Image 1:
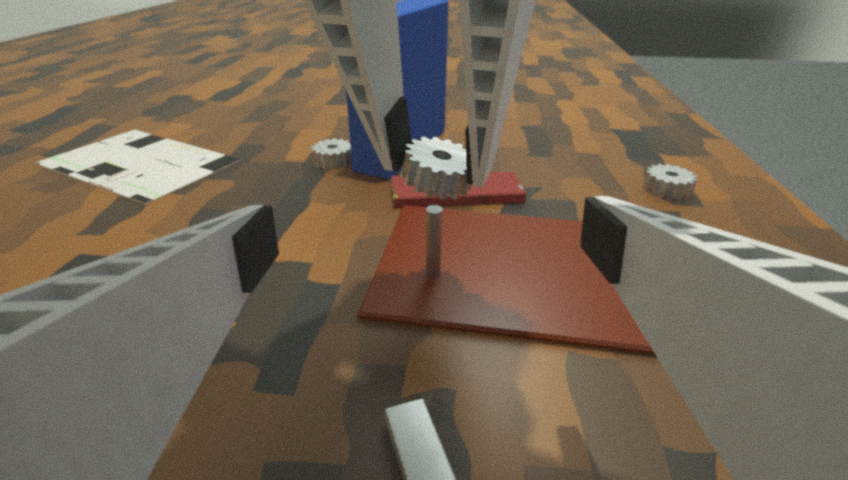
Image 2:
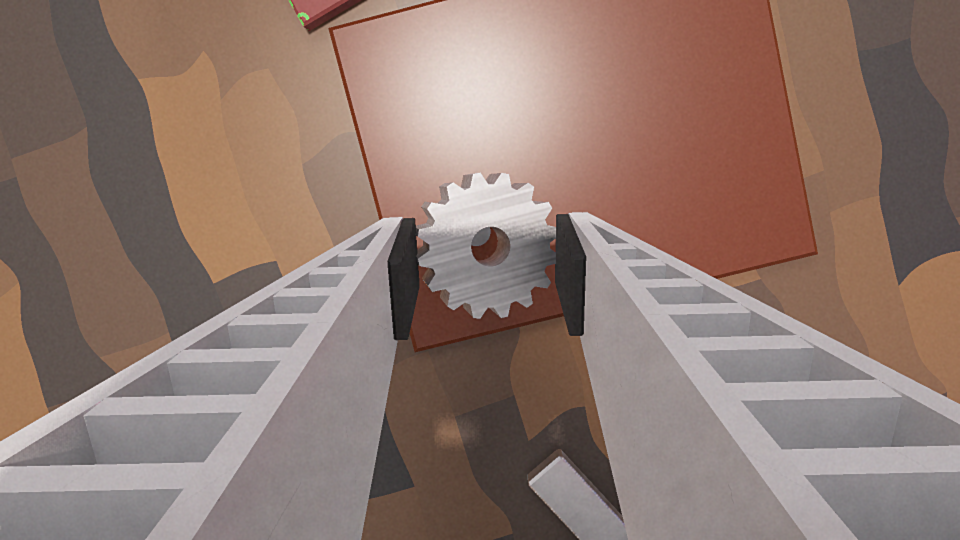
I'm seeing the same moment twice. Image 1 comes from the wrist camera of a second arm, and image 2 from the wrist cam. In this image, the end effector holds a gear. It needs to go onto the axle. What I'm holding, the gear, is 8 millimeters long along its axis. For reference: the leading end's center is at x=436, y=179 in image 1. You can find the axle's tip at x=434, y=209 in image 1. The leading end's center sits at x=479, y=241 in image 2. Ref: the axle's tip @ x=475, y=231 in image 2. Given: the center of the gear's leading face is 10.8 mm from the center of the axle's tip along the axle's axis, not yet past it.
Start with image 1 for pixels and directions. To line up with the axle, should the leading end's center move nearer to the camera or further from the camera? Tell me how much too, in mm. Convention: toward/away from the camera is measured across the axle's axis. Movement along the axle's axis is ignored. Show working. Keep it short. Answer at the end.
Leading end at x=436, y=179, axle at x=434, y=209
Gap along the axis ≈ 10.8 mm
Pushed straight on, it lands at x=435, y=211
Its miss has a component of 1.9 px nearer to the camera
Scale that way ≈ 1.59 px/mm
Offset = 1.9 / 1.59 = 1.2 mm
Answer: further, 1.2 mm
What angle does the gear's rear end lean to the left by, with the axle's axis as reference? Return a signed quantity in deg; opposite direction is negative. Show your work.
Leading end at x=436, y=179
10 mm back along its center line: x=443, y=149
If it were straight, that would be at x=436, y=147
The difference has a component of 6.5 px to the right
At about 3.52 px/mm, that's 6.5 / 3.52 = 1.8 mm
Its rear end leans asin(1.8 / 10) = 10° that way, so its leading end points to the left
Answer: -10
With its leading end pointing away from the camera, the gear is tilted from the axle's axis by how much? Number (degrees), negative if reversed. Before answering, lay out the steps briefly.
If it were straight, the gear would be seen about 64° from end-on
It's seen about 60° from end-on
Its rear end leans 64 - 60 = 4° nearer to the camera, so its leading end points further from the camera
Answer: 4
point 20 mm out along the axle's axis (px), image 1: x=435, y=148
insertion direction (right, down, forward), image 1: [-0.01, 0.84, 0.55]
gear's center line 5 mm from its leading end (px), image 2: x=486, y=244
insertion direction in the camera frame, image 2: [0.01, -0.12, 0.99]
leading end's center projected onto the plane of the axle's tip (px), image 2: x=480, y=237
